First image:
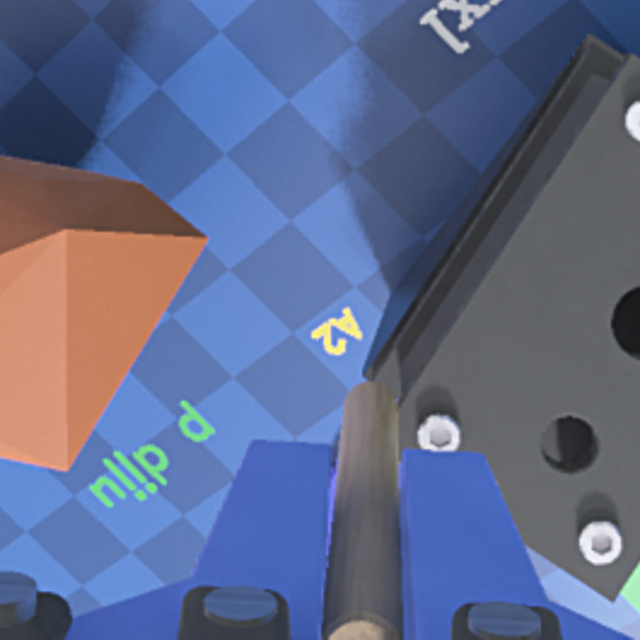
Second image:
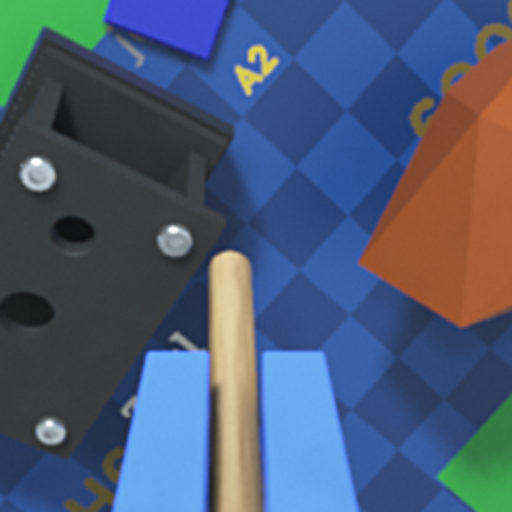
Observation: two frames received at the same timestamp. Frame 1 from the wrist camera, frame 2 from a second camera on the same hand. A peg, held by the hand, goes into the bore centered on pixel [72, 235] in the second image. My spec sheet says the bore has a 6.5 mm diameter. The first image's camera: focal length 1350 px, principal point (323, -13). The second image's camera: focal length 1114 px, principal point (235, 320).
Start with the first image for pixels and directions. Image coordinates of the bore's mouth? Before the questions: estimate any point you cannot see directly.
(570, 444)
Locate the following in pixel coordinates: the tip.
(370, 407)
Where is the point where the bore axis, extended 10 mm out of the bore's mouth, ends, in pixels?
(584, 475)
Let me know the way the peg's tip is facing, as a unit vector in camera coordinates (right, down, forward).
[0.05, 0.00, 1.00]
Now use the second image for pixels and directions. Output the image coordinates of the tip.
(230, 267)
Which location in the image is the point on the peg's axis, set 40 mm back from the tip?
(234, 451)
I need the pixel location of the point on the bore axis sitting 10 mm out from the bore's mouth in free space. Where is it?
(64, 272)
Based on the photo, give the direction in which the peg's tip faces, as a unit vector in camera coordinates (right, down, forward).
[-0.02, -0.60, 0.80]
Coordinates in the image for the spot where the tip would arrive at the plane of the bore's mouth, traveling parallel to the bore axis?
(230, 257)
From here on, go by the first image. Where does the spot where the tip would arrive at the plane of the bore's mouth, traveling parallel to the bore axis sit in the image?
(370, 399)
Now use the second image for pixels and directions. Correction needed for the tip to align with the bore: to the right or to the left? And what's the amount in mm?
Left, 23.9 mm
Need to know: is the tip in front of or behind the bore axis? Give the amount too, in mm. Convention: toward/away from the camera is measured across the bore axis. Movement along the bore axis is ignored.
Behind, 0.6 mm
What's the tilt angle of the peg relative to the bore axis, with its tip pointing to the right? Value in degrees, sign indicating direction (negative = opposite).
-1
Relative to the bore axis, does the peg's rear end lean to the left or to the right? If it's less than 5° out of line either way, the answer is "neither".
neither
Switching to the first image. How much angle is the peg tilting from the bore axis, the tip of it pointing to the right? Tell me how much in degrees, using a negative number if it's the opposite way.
1
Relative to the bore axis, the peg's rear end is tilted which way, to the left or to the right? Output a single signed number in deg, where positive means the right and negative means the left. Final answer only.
-1
